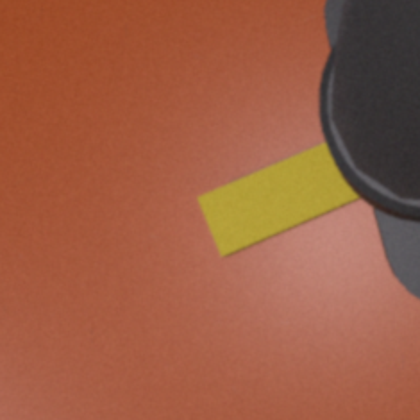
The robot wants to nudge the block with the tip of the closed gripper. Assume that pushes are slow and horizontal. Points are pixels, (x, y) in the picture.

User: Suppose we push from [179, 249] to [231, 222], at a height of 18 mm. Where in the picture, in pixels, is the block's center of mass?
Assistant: [288, 195]

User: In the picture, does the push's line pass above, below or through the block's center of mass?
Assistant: Through it

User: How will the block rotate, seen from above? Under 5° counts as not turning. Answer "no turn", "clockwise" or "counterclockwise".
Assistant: no turn
